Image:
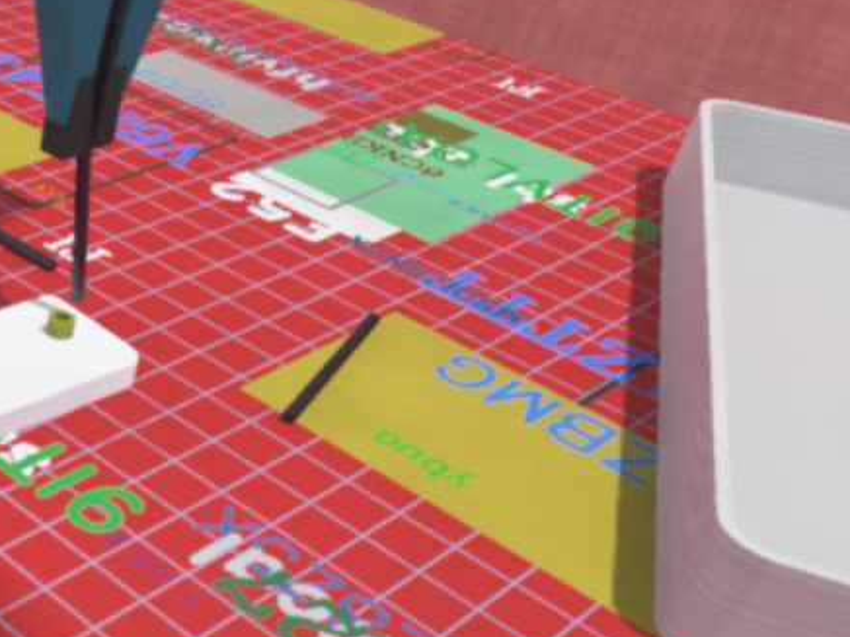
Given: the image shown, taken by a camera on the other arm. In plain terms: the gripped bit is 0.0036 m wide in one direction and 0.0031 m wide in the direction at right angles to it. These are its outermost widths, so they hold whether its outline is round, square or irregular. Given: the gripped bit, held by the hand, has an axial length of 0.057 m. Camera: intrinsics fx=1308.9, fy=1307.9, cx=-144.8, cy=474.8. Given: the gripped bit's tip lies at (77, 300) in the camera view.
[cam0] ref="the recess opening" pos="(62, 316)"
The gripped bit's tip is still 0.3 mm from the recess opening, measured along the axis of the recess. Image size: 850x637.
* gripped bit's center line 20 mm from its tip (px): (81, 221)
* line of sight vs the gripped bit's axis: 61°
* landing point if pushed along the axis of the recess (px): (77, 301)
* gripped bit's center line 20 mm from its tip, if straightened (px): (92, 222)
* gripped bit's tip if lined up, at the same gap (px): (62, 315)
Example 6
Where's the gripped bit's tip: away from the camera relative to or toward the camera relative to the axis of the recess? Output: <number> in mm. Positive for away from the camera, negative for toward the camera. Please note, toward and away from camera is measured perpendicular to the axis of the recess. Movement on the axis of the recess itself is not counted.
+7.9
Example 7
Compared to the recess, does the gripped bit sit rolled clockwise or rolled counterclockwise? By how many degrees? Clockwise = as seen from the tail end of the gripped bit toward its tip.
Unclear from this view: probably between 21° clockwise and 35° counterclockwise. I'd look again from closer, or from another side.
